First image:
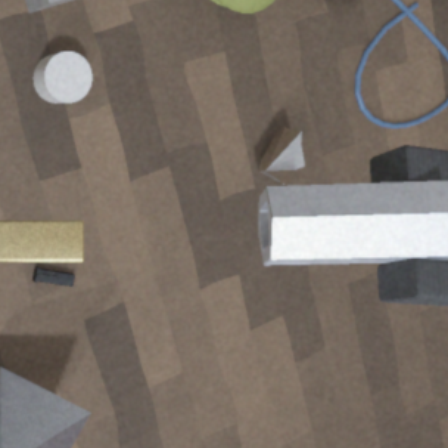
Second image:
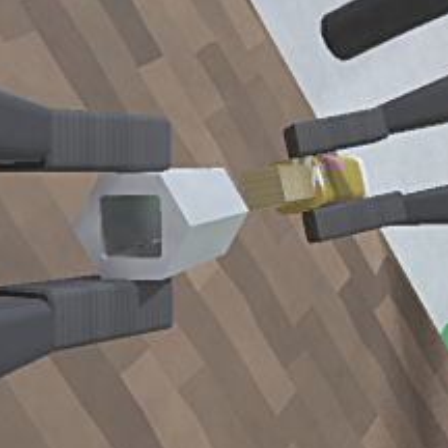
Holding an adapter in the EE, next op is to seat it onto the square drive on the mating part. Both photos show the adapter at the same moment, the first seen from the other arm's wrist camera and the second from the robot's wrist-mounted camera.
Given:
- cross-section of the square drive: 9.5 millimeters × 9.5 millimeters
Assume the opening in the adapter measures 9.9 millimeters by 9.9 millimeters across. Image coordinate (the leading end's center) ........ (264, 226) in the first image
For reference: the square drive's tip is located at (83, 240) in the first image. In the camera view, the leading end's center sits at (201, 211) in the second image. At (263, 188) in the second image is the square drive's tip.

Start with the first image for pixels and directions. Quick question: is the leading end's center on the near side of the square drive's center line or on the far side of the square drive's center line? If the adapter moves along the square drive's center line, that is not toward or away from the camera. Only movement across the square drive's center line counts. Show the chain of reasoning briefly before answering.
The first image: leading end at (264, 226), square drive at (83, 240)
The second image: leading end at (201, 211), square drive at (263, 188)
Let g be the gap along the axis, d the offset away from the first image's camera, and s the offset downward in the first image
s ≈ -3.3 mm
In the first image it looks 42.0 mm out along the axis: 1.0 g + 0.03 d = 42.0
In the second image it looks 12.4 mm out along the axis: 0.27 g + 0.96 d + 0.11 s = 12.4
Solving: g = 42.0 mm, d = 1.5 mm
=> far side
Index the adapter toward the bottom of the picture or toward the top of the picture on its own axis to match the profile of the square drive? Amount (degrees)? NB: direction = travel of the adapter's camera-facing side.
12 deg down
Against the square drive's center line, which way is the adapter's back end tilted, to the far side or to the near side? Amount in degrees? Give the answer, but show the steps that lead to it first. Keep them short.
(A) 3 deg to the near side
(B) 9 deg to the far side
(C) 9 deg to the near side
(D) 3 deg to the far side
If it were straight, the adapter would be seen about 103° from end-on
It's seen about 100° from end-on
Its back end leans 103 - 100 = 3° to the near side, so its leading end points to the far side
=> A
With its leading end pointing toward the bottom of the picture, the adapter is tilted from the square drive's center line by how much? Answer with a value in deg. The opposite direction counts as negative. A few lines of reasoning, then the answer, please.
Leading end at (264, 226)
30 mm back along its center line: (400, 223)
If it were straight, that would be at (397, 226)
The difference has a component of 3.5 px toward the top of the picture
At about 4.4 px/mm, that's 3.5 / 4.4 = 0.8 mm
Its back end leans asin(0.8 / 30) = 2° that way, so its leading end points toward the bottom of the picture
=> 2
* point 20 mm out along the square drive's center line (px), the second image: (238, 190)
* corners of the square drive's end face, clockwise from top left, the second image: (239, 173), (277, 164), (286, 203), (248, 211)
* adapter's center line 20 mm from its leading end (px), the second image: (170, 217)
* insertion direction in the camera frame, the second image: [0.19, -0.03, 0.98]
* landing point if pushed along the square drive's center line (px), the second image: (259, 203)
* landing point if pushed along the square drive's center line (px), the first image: (83, 226)
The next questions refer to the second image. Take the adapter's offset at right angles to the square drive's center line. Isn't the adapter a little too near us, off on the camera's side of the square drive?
No
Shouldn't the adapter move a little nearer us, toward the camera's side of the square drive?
Yes
